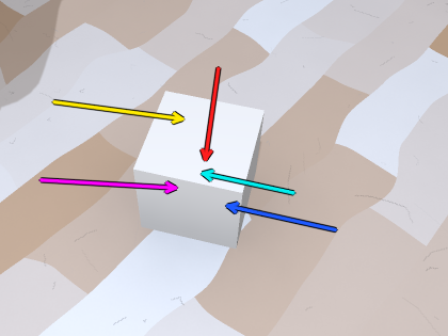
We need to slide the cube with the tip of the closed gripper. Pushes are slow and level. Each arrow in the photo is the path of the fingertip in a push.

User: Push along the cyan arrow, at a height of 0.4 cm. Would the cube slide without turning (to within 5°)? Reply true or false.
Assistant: false
